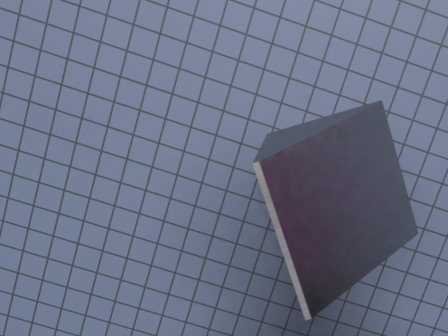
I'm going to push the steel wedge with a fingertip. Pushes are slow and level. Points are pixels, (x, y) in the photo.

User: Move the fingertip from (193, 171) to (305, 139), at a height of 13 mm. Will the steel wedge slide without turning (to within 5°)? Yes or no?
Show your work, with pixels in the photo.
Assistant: In the photo, it goes mostly right.
The center of mass is at (327, 200).
The push's line passes above the center of mass.
Pushing right, above the center of mass, turns it clockwise.
Answer: No
